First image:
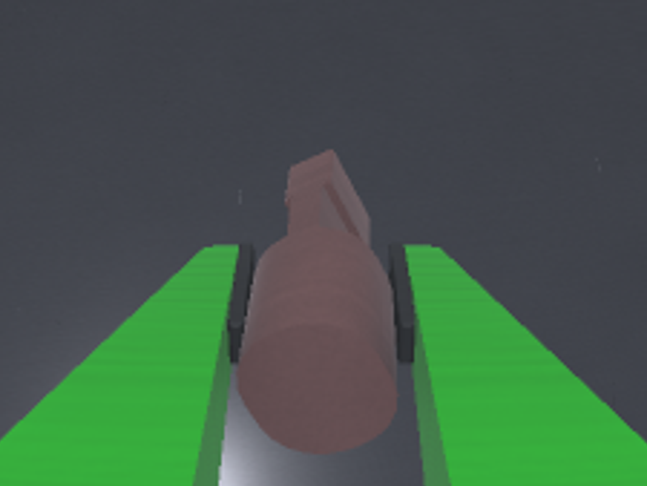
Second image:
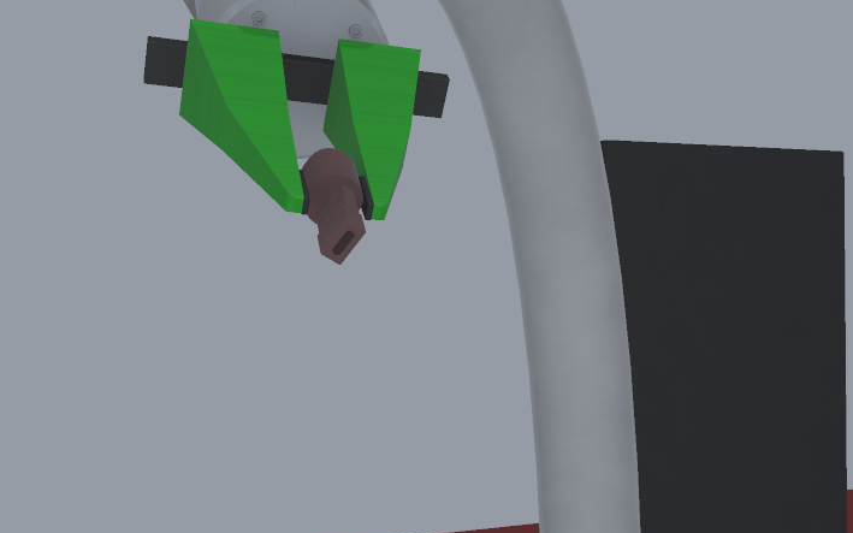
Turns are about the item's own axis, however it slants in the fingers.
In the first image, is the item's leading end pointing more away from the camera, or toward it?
Away

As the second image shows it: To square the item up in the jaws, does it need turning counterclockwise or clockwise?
Counterclockwise

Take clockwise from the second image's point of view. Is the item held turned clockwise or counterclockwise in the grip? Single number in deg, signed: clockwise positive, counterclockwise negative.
26

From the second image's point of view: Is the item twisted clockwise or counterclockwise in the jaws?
Clockwise
